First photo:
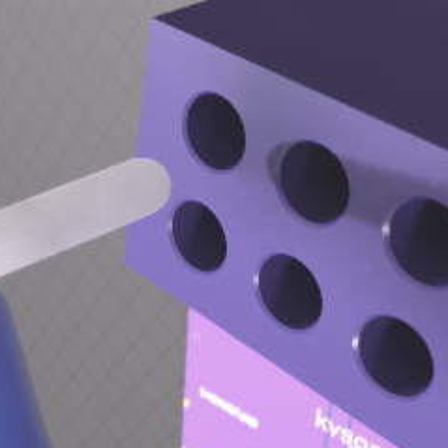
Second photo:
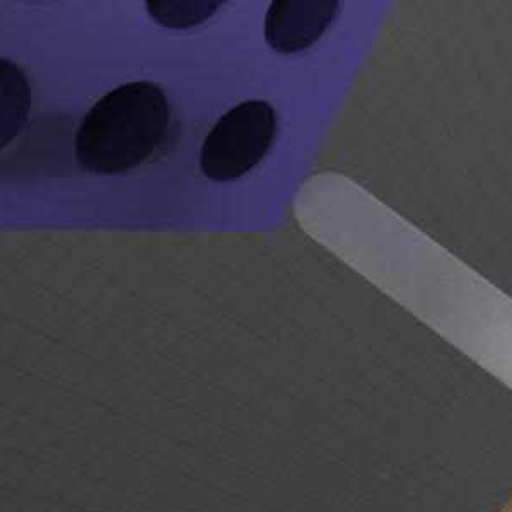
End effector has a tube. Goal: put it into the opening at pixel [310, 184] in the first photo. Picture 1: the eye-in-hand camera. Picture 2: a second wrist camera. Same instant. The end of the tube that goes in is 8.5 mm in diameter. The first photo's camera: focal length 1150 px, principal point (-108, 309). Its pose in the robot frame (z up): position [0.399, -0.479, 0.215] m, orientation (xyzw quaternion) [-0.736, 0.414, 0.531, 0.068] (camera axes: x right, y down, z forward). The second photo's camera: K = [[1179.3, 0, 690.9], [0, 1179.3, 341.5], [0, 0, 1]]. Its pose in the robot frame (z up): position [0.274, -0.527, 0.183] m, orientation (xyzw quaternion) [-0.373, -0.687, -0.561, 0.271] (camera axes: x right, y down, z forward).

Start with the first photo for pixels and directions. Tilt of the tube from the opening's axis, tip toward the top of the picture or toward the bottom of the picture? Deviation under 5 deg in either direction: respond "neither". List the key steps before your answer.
Tip at (162, 178)
20 mm back along its center line: (57, 220)
If it were straight, that would be at (57, 220)
The difference has a component of 0.0 px toward the top of the picture
At about 7.15 px/mm, that's 0.0 / 7.15 = 0.0 mm
Its rear end leans asin(0.0 / 20) = 0° that way
=> neither
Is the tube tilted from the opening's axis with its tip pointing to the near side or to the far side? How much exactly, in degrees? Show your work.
Tip at (162, 178)
20 mm back along its center line: (57, 220)
If it were straight, that would be at (57, 220)
The difference has a component of 0.0 px to the near side
At about 4.09 px/mm, that's 0.0 / 4.09 = 0.0 mm
Its rear end leans asin(0.0 / 20) = 0° that way
=> 0 deg
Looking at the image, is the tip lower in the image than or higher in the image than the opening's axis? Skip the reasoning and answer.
Higher
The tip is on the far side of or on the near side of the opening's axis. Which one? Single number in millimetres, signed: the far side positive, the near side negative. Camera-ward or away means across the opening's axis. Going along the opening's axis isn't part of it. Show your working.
The first photo: tip at (162, 178), opening at (310, 184)
The second photo: tip at (305, 189), opening at (127, 131)
Let g be the gap along the axis, d the offset away from the first photo's camera, and s the offset downward in the first photo
s ≈ -9.0 mm
In the first photo it looks 18.4 mm out along the axis: 0.7 g + 0.72 d + 0.03 s = 18.4
In the second photo it looks -7.8 mm across the axis (down is positive): -0.91 d - 0.41 s = -7.8
Solving: g = 13.7 mm, d = 12.6 mm
=> +12.6
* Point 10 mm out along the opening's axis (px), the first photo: (261, 205)
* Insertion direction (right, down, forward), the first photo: [0.84, -0.34, 0.43]
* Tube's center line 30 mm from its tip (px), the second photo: (488, 326)
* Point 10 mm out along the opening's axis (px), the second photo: (188, 178)
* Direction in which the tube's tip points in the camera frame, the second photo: [-0.79, -0.57, 0.22]
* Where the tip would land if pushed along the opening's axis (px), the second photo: (227, 130)
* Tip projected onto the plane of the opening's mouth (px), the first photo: (229, 152)
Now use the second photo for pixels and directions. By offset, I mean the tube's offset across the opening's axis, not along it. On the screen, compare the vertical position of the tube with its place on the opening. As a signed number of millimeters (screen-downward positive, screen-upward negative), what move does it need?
+7.4 mm
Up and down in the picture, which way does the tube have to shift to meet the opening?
Down
